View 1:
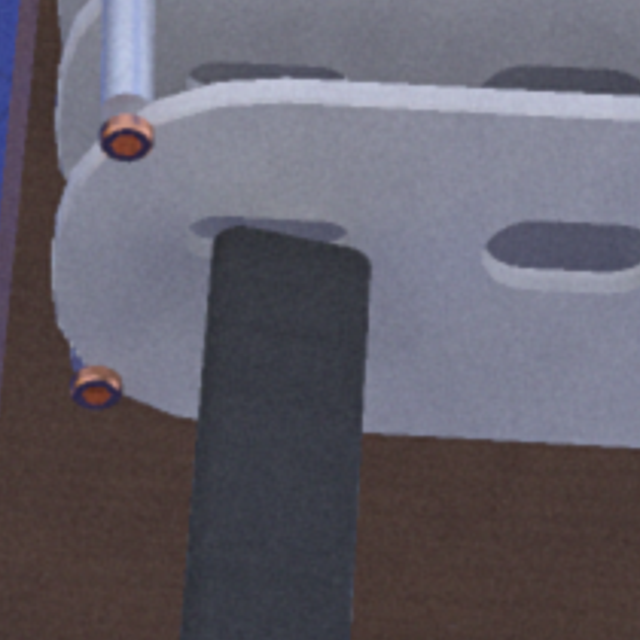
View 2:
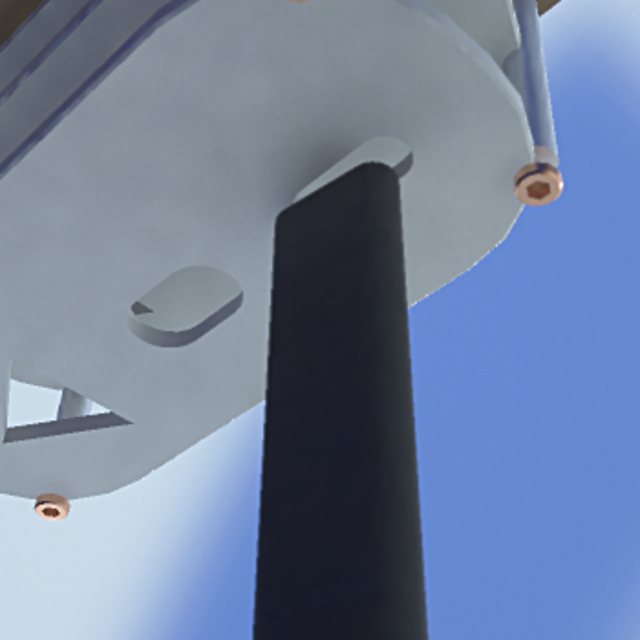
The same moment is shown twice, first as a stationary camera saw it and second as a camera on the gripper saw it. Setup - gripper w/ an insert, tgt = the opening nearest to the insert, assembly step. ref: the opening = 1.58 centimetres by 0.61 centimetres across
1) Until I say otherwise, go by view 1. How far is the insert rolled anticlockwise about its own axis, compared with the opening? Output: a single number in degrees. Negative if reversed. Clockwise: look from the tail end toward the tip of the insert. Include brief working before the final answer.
Across its tip, its midline runs from (213, 240) to (369, 272)
Matched to the opening, that would run from (211, 248) to (371, 264)
So it's rolled about 9° clockwise
Answer: -9

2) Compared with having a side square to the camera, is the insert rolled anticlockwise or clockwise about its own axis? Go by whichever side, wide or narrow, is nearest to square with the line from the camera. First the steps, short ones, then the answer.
Across its tip, its midline runs from (213, 240) to (369, 272)
Square to the camera, that would run from (211, 252) to (372, 261)
So it's rolled about 12° clockwise
Answer: Clockwise

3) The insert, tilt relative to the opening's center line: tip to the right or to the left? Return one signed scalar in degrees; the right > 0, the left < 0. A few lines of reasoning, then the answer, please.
Tip at (291, 256)
30 mm back along its center line: (274, 497)
If it were straight, that would be at (294, 497)
The difference has a component of 20.0 px to the left
At about 11.06 px/mm, that's 20.0 / 11.06 = 1.8 mm
Its tail end leans asin(1.8 / 30) = 3° that way, so its tip points to the right
Answer: 3
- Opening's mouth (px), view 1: (268, 241)
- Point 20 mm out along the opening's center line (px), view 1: (269, 398)
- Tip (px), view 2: (336, 204)
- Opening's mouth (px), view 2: (352, 183)
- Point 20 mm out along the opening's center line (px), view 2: (346, 321)
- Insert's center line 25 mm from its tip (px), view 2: (336, 377)
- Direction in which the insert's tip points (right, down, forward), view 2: [-0.02, -0.71, 0.70]
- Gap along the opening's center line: 1.7 mm
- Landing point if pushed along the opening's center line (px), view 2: (336, 193)
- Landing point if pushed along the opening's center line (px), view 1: (291, 243)
